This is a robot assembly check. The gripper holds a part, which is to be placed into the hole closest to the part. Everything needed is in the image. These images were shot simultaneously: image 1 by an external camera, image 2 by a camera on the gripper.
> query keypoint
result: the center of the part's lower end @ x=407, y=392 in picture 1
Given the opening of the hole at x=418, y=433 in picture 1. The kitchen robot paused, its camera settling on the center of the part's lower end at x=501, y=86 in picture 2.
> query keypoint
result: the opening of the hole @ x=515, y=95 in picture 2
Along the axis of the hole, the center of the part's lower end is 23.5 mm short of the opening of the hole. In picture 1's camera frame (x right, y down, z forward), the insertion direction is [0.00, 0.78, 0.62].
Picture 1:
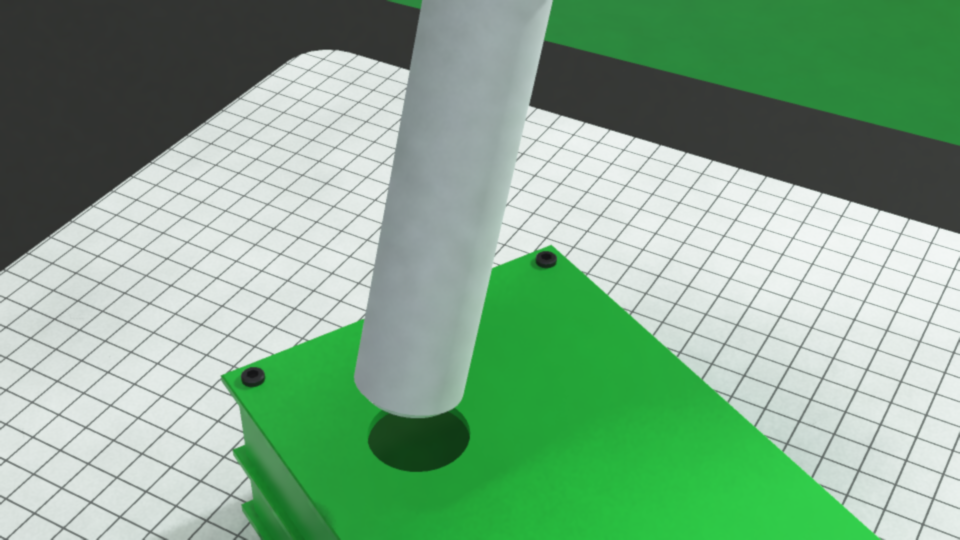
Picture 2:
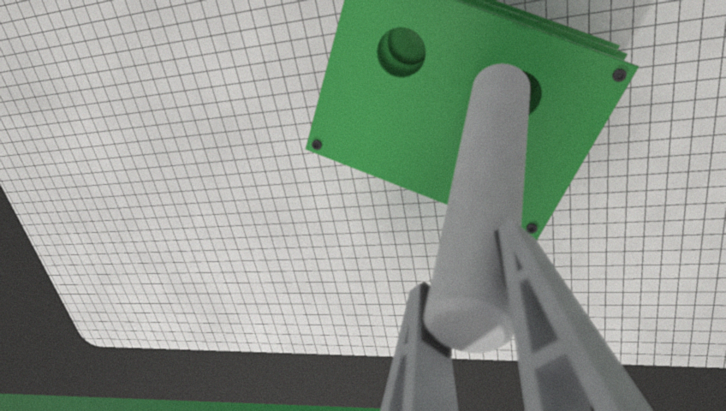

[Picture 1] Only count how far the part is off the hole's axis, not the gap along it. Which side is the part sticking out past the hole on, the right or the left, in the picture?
left
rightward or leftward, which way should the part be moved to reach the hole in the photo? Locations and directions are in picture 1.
rightward
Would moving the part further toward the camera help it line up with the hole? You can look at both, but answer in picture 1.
No
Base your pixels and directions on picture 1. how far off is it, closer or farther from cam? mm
closer, 12 mm
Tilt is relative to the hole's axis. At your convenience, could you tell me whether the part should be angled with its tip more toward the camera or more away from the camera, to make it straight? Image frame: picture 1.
Away
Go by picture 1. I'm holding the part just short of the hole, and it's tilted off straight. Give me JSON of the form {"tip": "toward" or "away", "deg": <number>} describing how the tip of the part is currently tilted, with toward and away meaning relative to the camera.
{"tip": "toward", "deg": 10}
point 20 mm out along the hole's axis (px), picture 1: x=416, y=364
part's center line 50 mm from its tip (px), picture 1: x=454, y=158
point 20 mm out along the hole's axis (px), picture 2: x=515, y=109
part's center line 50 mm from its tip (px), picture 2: x=490, y=166
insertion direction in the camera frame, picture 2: [0.24, -0.46, 0.85]
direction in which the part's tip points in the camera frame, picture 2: [0.26, -0.68, 0.69]
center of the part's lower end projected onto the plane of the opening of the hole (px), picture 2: x=502, y=72
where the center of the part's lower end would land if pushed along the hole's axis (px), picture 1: x=410, y=475
